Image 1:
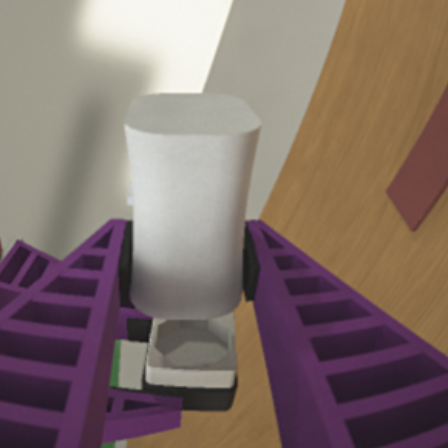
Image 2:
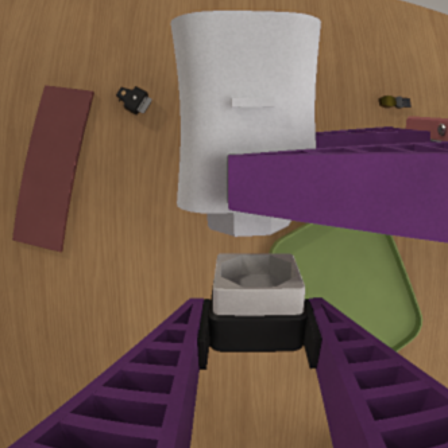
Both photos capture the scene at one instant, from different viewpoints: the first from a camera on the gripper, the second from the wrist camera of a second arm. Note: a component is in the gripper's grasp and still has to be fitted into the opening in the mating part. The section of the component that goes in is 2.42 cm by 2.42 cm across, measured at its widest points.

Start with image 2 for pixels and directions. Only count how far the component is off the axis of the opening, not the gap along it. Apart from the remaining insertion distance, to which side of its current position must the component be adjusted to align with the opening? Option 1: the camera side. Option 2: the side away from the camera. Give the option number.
2
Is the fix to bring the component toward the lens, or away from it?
Away from the lens, 4.3 mm.
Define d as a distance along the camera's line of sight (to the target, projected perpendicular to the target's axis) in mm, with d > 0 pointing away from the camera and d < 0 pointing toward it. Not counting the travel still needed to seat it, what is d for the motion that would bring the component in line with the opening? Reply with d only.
4.3
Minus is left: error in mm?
-3.5 mm
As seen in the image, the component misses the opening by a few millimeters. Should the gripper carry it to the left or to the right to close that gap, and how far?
To the right, 3.5 mm
